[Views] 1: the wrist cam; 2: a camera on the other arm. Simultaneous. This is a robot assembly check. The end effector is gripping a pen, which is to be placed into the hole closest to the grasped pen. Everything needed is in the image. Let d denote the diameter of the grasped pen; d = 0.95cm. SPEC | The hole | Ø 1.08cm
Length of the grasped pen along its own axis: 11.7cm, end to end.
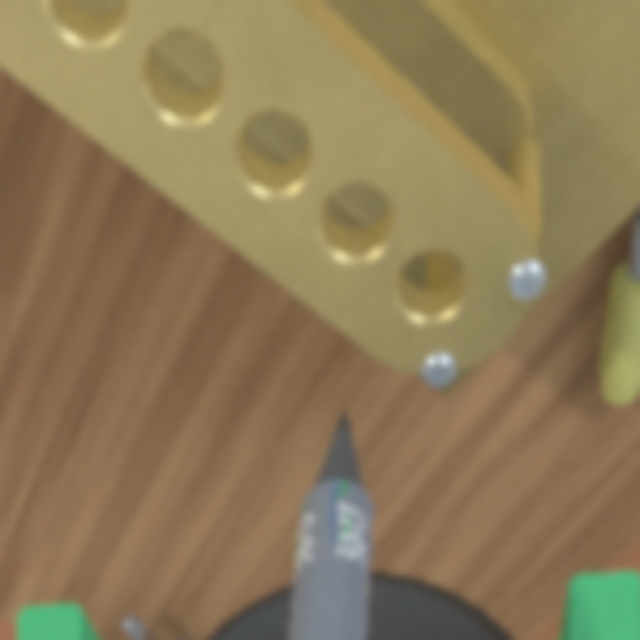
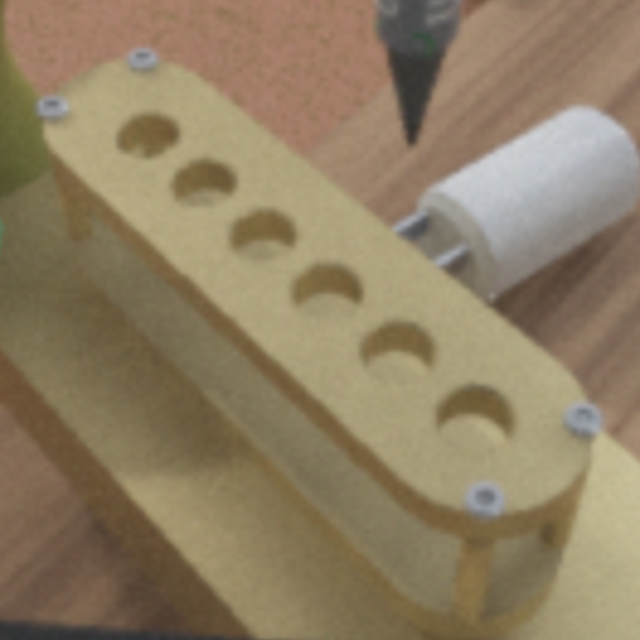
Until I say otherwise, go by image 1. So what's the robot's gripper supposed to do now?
It's lined up and straight, so guide it straight in.

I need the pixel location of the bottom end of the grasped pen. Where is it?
(344, 415)

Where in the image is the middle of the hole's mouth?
(355, 223)

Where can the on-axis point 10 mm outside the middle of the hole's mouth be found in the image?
(353, 265)

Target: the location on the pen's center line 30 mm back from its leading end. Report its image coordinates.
(332, 579)

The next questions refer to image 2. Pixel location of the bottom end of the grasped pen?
(411, 144)

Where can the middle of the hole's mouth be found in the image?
(398, 351)

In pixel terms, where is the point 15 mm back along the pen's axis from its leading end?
(415, 48)

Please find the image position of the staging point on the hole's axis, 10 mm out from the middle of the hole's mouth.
(400, 308)

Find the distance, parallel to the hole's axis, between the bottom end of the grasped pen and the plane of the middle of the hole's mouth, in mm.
42 mm

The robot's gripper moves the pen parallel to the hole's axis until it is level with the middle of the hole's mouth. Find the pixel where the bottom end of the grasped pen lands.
(399, 351)

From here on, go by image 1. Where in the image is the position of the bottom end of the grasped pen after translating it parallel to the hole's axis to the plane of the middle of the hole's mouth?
(357, 224)
